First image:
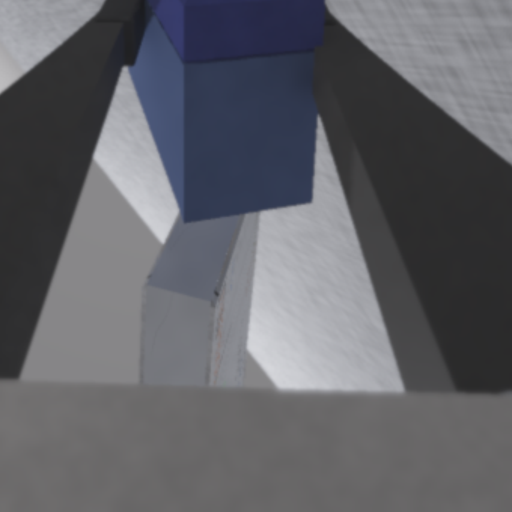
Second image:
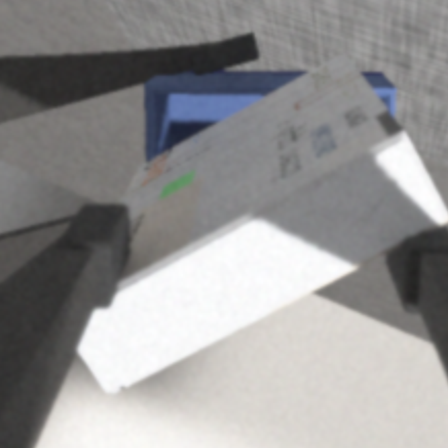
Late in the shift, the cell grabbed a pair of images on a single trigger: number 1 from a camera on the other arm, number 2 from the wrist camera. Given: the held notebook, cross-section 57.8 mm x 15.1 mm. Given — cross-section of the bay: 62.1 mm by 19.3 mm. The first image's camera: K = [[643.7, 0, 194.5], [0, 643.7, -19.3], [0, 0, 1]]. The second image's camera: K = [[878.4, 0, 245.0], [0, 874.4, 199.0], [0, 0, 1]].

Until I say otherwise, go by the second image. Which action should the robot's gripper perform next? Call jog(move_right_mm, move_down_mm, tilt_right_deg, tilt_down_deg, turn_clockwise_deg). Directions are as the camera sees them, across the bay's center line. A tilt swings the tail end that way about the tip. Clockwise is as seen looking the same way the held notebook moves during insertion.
jog(2.7, 2.4, -2, -2, 30)

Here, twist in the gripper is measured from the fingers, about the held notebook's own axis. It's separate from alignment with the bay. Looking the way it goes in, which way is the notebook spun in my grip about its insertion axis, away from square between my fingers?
Counterclockwise

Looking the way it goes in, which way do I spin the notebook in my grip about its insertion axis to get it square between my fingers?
Clockwise
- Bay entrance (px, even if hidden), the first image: [202, 125]
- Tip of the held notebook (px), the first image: [214, 203]
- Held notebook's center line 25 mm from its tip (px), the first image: [208, 288]
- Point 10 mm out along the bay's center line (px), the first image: [202, 163]
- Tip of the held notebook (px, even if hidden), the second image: [255, 135]
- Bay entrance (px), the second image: [268, 131]
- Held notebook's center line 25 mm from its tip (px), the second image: [254, 159]
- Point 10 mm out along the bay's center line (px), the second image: [267, 138]
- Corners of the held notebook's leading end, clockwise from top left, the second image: [143, 167], [344, 56], [369, 102], [170, 210]
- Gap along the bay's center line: 20 mm
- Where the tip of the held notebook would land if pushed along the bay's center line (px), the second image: [258, 123]
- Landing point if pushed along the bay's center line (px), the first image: [215, 130]

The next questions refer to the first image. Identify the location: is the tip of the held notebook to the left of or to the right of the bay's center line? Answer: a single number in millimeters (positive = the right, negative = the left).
3

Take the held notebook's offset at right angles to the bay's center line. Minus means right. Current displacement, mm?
-3 mm
